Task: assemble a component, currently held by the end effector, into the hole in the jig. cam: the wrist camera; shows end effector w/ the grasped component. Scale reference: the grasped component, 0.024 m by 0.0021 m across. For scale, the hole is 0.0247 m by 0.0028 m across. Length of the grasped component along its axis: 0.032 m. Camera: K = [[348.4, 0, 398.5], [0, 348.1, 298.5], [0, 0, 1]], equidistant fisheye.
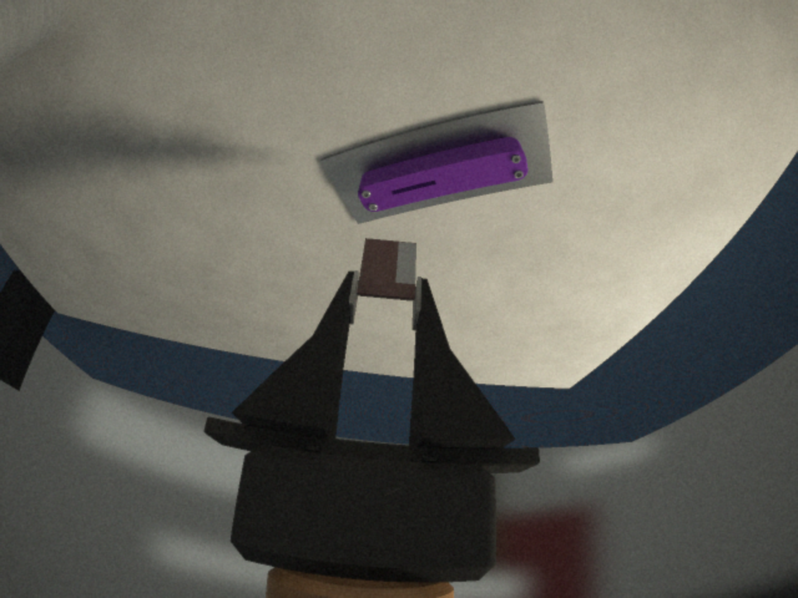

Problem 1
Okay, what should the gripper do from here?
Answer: Turn the component 25° counterclockwise, as seen from its rear end. Shift the component 9 mm right and 6 mm towards the camera. Then guide it straight in.
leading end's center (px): (390, 241)
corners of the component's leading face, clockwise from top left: (365, 237), (416, 242), (416, 245), (365, 240)
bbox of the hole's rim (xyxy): [390, 180, 436, 195]
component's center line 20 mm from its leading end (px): (387, 274)
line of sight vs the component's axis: 46°
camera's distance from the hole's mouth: 18.9 cm
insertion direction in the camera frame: [0.06, -0.81, 0.59]
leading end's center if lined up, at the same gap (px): (410, 234)
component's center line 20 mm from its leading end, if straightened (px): (387, 274)
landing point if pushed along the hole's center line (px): (396, 195)
